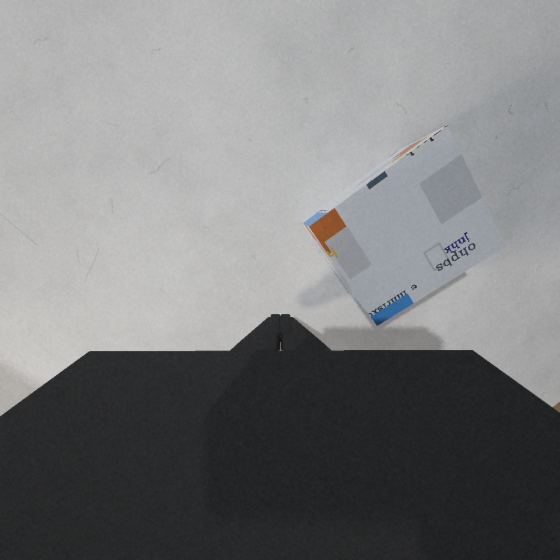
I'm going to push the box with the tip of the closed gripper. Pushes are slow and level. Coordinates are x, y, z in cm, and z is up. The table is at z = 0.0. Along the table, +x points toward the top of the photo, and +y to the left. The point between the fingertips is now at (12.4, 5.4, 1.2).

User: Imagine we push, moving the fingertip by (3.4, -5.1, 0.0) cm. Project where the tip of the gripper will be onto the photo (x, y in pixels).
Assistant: (376, 262)

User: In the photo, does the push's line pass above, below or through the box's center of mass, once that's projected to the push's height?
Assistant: Below it

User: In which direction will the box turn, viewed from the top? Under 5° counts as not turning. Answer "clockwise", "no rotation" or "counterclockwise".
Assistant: counterclockwise

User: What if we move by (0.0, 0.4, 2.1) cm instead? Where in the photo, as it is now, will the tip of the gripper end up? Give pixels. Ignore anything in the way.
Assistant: (272, 340)

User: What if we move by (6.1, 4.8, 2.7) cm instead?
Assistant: (159, 210)
